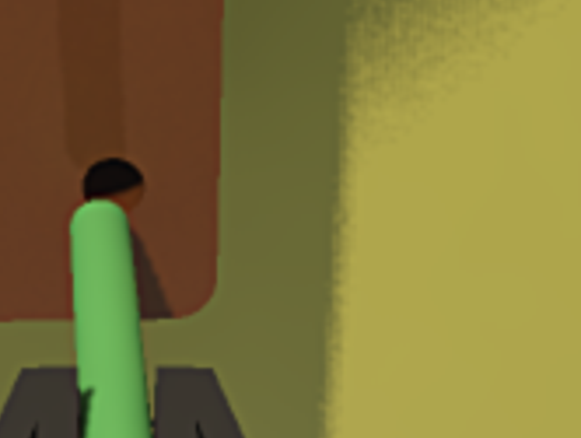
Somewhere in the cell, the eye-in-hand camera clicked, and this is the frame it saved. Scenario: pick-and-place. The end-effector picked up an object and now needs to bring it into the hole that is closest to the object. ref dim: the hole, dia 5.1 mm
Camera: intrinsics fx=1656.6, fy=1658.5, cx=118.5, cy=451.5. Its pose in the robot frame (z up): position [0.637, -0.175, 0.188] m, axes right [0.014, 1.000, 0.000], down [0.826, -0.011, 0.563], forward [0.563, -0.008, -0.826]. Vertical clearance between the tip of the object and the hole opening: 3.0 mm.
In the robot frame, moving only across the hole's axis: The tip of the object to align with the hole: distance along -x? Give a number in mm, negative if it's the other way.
2.1
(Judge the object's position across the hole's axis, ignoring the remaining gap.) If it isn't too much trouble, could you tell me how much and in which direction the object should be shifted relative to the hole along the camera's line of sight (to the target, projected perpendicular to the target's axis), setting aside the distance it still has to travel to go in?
2.2 mm toward the camera
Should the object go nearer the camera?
Yes
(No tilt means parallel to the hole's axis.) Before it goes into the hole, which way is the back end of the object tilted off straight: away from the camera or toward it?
The back end is tilted 2° toward the camera.
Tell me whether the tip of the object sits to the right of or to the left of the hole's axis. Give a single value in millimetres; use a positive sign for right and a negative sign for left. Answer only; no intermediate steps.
-1.0
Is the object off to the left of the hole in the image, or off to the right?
It's off to the left.
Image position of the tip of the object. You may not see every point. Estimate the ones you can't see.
(99, 227)
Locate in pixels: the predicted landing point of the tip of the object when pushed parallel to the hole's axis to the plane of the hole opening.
(100, 211)
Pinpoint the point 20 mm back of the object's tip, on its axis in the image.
(109, 350)
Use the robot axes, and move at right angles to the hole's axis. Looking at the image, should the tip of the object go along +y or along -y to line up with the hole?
+y
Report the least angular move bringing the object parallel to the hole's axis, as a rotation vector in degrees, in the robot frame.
[3, 1, 0]
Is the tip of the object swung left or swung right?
It's swung left.
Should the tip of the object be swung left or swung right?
It should be swung right.
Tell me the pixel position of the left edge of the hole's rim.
(81, 186)
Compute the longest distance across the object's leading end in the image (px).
59
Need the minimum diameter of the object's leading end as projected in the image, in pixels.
53
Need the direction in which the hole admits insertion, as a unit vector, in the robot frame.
[0.00, 0.00, -1.00]
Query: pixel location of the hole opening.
(113, 187)
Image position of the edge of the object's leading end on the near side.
(100, 200)
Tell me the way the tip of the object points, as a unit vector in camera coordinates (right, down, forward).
[-0.04, -0.54, 0.84]
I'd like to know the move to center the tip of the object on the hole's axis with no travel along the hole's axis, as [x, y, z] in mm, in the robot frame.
[-2.1, 1.1, 0.0]
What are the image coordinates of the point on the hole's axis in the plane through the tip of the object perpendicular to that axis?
(113, 203)
